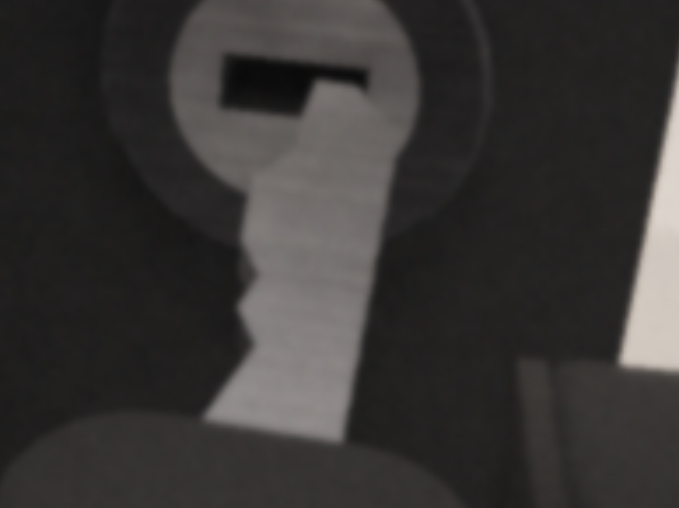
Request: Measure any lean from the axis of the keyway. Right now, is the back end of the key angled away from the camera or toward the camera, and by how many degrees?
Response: Away from the camera, 18 degrees
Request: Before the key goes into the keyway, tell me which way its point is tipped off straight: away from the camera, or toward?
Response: Toward
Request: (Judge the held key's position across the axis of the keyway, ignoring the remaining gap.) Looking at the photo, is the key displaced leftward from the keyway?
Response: No
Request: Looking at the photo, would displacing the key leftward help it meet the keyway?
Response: Yes
